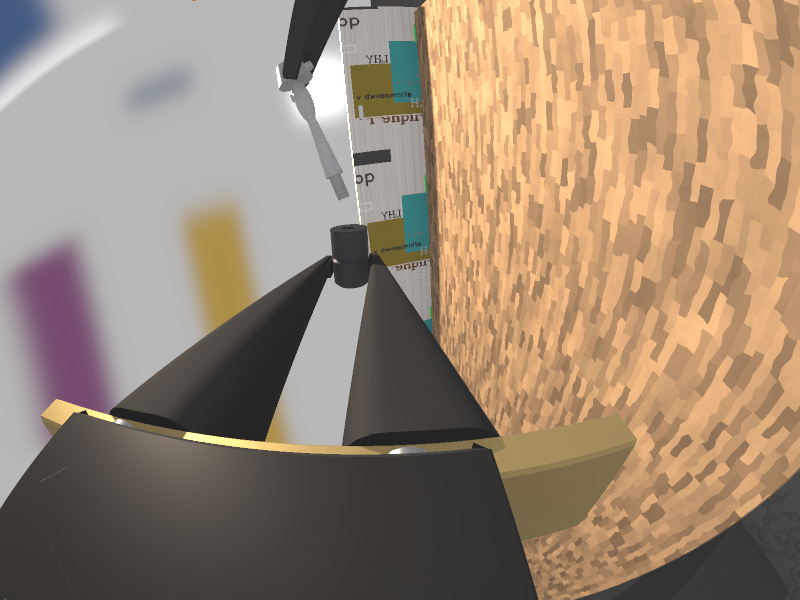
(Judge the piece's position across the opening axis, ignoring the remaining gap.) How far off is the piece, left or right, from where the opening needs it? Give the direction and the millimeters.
1.2 mm left

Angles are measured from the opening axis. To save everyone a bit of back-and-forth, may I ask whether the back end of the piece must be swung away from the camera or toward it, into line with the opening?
Toward

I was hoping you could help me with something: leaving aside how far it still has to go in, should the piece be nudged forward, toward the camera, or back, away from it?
forward

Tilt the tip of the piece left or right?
Left
